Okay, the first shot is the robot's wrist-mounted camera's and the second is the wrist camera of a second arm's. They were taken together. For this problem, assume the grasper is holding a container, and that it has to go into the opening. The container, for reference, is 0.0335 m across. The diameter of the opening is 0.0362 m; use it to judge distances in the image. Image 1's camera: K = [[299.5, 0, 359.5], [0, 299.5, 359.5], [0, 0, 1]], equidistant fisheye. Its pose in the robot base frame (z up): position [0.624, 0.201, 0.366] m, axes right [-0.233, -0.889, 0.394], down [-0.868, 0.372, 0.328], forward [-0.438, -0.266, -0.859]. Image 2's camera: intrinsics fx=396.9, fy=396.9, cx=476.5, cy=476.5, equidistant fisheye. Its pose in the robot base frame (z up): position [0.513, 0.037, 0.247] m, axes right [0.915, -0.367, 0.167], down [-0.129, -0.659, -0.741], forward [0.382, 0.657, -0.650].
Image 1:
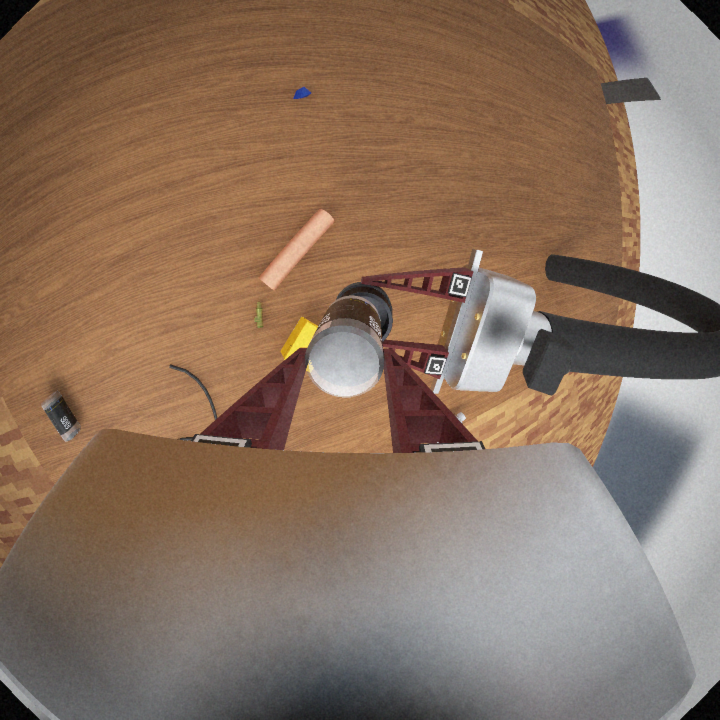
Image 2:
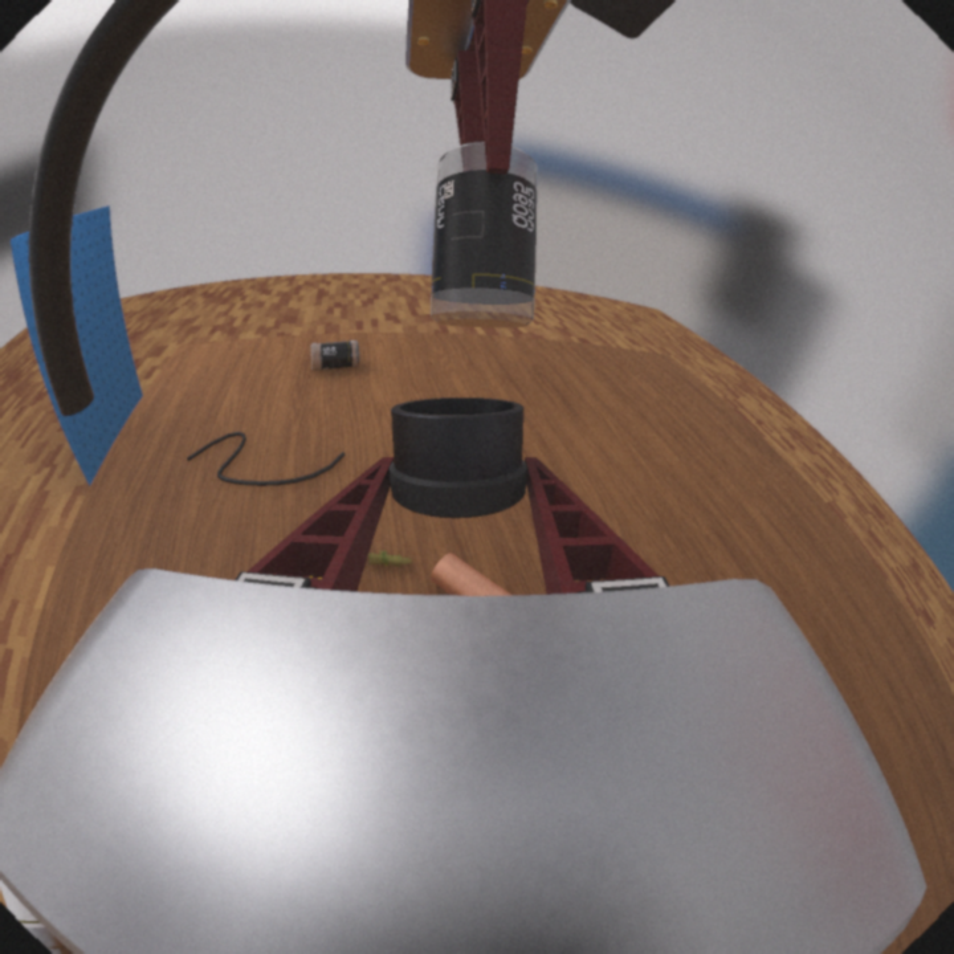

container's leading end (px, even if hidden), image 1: (352, 322)
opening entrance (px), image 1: (362, 321)
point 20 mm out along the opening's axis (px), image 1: (362, 332)
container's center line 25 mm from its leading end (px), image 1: (349, 336)
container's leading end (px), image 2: (481, 323)
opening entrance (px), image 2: (457, 405)
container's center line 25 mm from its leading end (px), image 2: (484, 250)
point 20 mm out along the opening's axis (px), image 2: (456, 341)
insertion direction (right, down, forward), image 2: [0.00, 0.95, 0.32]
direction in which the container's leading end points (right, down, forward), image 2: [-0.03, 0.96, 0.29]
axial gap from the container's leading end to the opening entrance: 26 mm
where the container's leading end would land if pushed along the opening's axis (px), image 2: (481, 401)
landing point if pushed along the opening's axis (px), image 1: (353, 309)

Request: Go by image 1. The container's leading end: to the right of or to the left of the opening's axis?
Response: left

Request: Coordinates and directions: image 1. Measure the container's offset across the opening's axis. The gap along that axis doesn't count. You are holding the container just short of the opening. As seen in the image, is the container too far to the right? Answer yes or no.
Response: No

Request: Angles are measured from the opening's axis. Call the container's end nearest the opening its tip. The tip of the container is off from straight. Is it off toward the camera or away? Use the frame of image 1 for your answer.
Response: away

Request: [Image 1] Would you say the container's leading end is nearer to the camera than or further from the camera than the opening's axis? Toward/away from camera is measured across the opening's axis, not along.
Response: nearer

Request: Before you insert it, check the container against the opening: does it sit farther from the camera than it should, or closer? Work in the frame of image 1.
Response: Closer

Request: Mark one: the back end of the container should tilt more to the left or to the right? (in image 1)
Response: right

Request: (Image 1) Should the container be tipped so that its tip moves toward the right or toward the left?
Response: Its tip should move toward the left.
